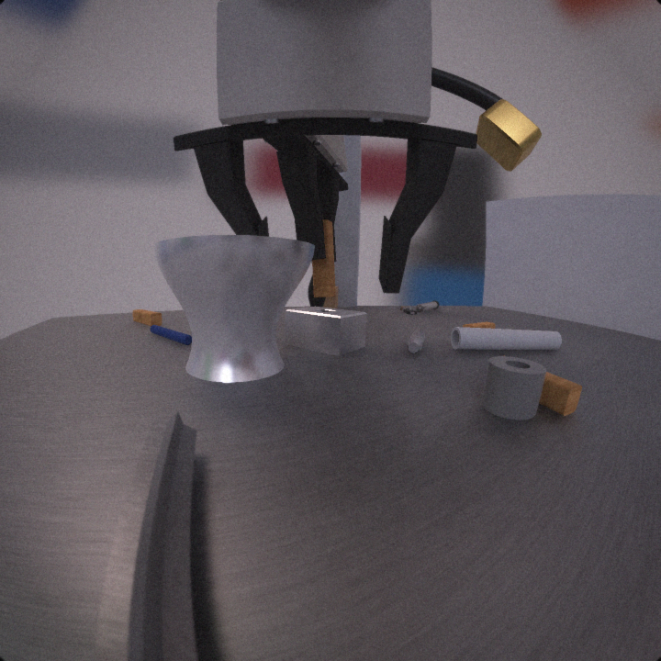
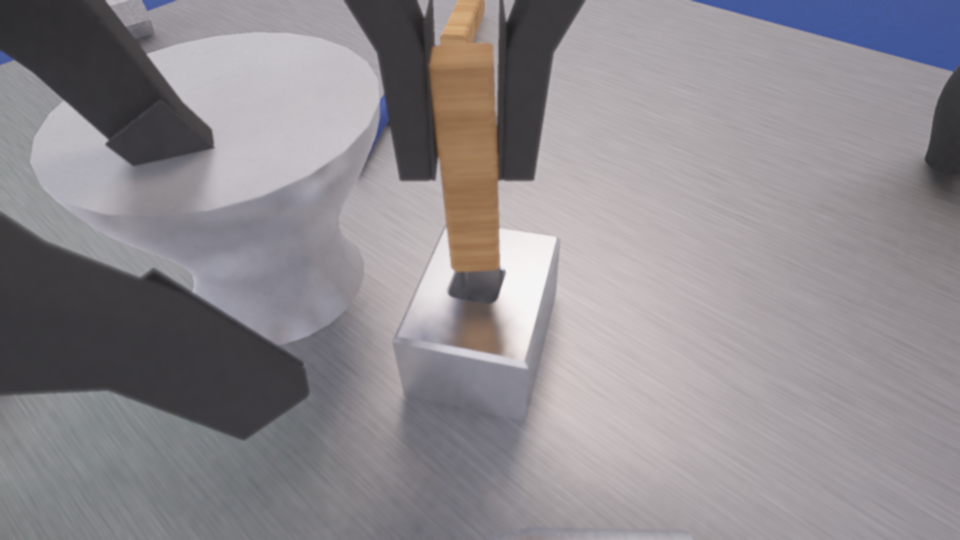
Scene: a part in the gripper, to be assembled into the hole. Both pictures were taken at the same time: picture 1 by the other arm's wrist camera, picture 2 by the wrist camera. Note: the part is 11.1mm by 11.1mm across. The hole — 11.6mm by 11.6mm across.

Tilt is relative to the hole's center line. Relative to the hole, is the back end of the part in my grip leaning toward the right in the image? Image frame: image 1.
No
